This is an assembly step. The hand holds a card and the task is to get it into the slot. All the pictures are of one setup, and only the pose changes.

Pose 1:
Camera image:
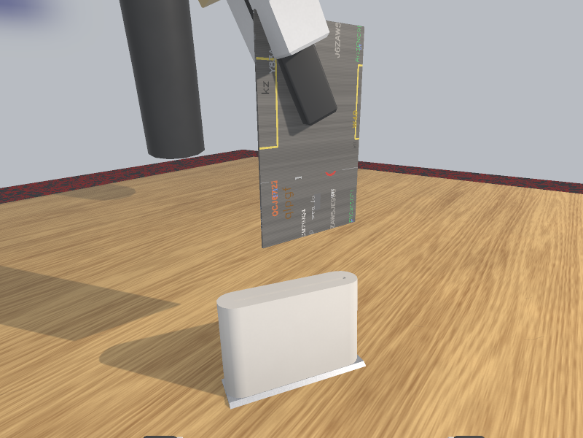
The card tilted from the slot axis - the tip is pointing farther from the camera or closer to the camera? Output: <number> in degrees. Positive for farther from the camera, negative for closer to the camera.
+4
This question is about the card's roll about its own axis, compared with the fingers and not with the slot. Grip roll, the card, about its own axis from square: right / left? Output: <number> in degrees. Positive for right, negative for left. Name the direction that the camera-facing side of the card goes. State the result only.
+15
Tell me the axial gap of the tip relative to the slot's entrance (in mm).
24.7 mm

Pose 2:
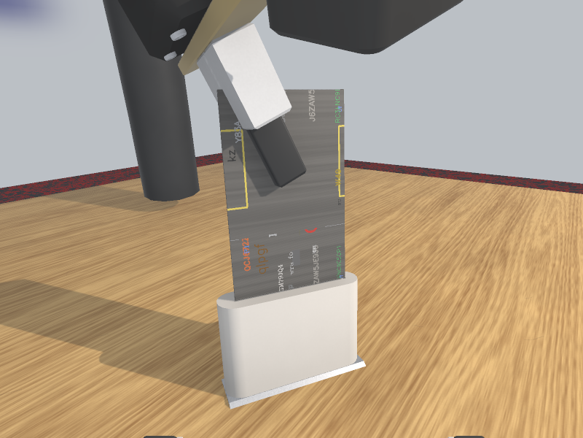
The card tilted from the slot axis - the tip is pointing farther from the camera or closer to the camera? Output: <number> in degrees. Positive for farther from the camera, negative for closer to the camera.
0
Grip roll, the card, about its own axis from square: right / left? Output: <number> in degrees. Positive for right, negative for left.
0
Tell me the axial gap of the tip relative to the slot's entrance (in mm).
0.1 mm

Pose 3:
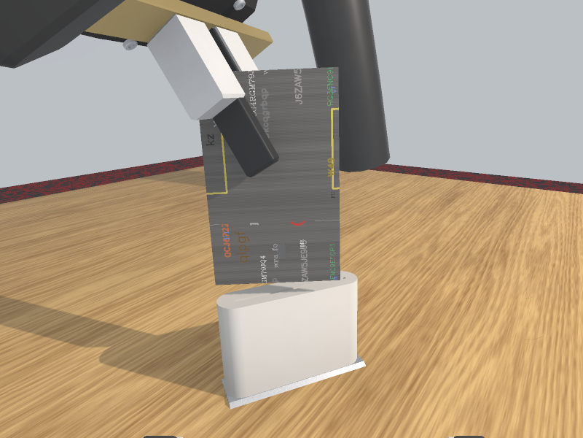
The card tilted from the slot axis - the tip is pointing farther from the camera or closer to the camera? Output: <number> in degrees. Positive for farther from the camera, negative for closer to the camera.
0
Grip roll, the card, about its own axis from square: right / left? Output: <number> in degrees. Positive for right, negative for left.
+22
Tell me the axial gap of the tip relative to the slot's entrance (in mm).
6.5 mm

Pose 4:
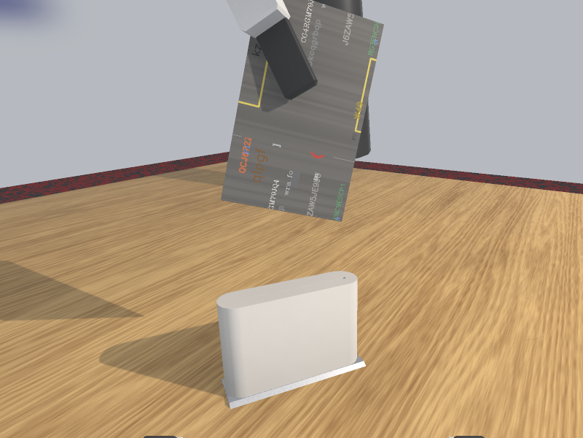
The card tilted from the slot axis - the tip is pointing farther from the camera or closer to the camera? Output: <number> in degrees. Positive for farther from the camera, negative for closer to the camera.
-8
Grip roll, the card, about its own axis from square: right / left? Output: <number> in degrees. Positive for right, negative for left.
+27
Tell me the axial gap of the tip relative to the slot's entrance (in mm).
36.5 mm

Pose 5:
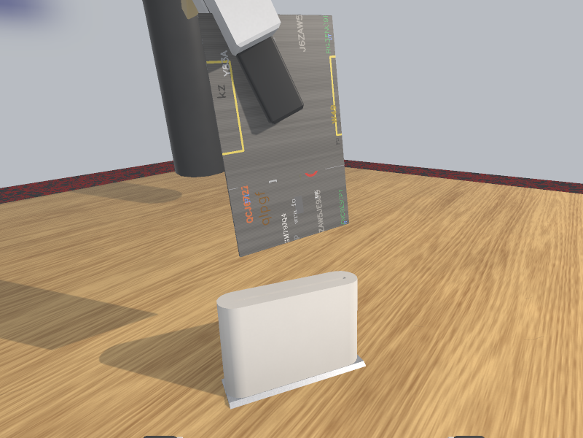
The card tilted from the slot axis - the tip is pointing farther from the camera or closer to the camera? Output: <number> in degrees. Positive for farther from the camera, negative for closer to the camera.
+2
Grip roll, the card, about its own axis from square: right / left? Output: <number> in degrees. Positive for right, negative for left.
+15
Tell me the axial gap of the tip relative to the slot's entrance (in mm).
25.3 mm

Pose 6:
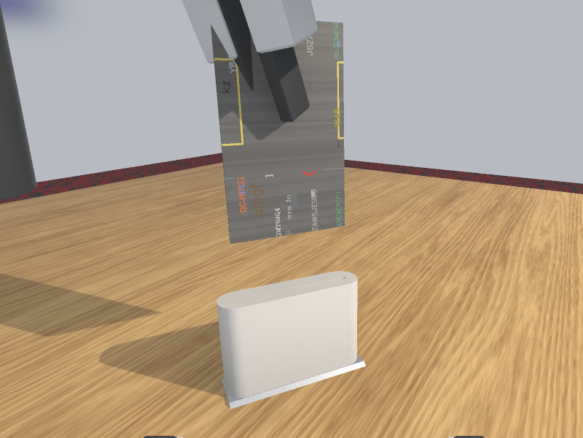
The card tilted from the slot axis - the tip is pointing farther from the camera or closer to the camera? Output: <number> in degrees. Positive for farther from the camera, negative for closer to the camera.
0
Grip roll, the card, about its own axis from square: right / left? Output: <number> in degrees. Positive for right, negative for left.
-30
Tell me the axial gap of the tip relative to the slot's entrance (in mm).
25.7 mm

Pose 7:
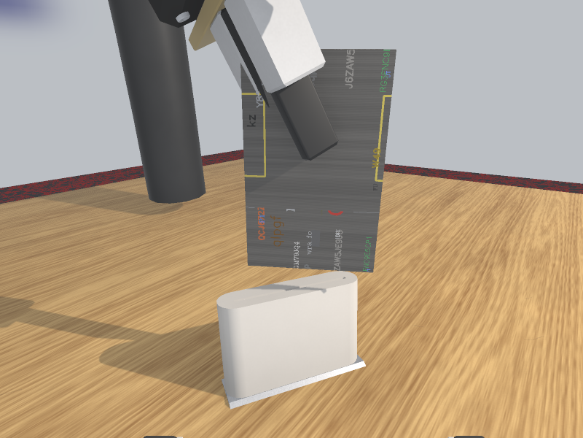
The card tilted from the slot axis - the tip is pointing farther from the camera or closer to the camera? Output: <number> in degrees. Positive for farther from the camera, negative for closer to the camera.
+7
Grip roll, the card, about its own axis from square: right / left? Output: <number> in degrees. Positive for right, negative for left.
-28
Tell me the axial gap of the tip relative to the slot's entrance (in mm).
12.0 mm

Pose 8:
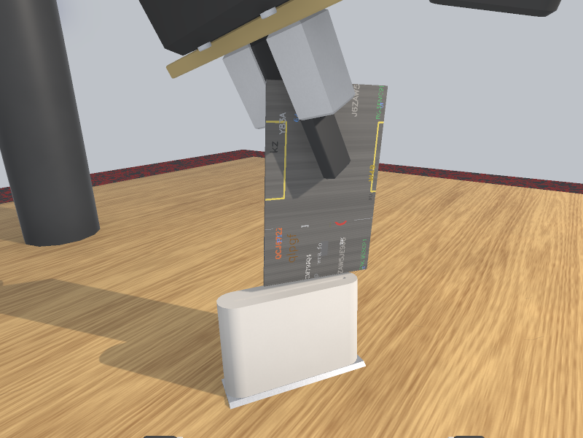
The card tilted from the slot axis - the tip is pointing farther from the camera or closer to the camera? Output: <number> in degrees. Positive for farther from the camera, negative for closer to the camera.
+5
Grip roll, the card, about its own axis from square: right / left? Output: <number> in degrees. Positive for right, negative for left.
-24
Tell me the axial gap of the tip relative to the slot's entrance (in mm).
2.4 mm
